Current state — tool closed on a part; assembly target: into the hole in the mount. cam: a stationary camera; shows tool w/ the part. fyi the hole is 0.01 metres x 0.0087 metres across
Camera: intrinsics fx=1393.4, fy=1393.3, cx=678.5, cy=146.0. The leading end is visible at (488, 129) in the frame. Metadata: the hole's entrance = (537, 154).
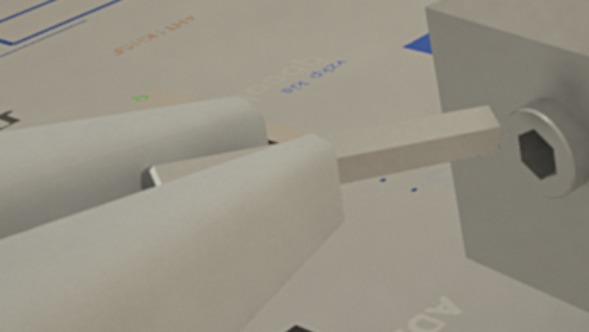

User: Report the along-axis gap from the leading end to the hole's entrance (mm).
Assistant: 5.9 mm

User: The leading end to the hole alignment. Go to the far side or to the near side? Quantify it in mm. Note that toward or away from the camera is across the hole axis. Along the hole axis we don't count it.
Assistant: near side, 0.3 mm

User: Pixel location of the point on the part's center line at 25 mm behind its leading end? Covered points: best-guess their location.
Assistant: (354, 155)

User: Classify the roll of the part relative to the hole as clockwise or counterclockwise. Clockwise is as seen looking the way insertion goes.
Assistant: clockwise

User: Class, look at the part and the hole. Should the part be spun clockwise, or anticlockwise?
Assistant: anticlockwise

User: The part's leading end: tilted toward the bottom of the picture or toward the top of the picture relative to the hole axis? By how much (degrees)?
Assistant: down, 15°

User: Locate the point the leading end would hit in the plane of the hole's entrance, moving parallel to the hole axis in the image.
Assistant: (514, 115)

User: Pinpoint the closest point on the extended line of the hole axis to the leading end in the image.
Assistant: (512, 169)

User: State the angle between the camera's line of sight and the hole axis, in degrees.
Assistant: 54°

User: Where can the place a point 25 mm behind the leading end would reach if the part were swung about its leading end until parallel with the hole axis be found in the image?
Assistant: (372, 193)

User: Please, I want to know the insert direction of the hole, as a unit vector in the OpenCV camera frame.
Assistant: [0.64, -0.40, 0.66]

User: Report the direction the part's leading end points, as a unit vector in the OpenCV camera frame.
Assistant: [0.75, -0.17, 0.64]

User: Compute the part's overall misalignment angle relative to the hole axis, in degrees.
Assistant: 15°
